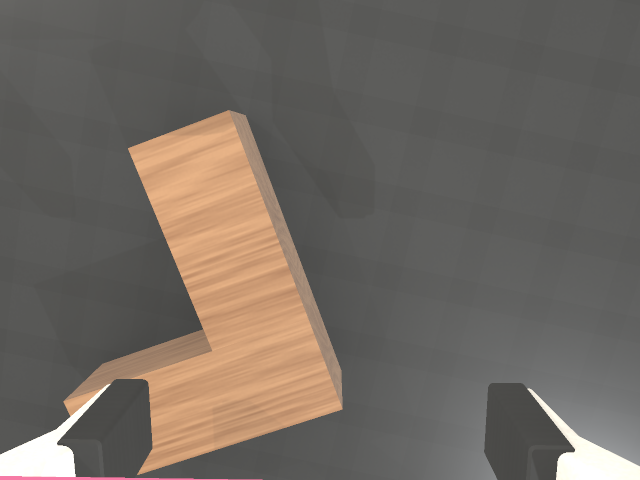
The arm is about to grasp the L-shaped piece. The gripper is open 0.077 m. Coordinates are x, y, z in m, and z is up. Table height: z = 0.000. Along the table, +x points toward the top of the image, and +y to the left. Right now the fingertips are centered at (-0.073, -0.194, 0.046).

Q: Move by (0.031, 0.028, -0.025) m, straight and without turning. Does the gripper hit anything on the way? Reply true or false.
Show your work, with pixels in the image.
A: Path of the gripper's tip: (317, 416) to (214, 261)
Height above the table: 0.046 m to 0.021 m
Nothing is in the way.
Answer: false

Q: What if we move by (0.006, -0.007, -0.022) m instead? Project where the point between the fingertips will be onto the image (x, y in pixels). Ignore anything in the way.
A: (346, 354)
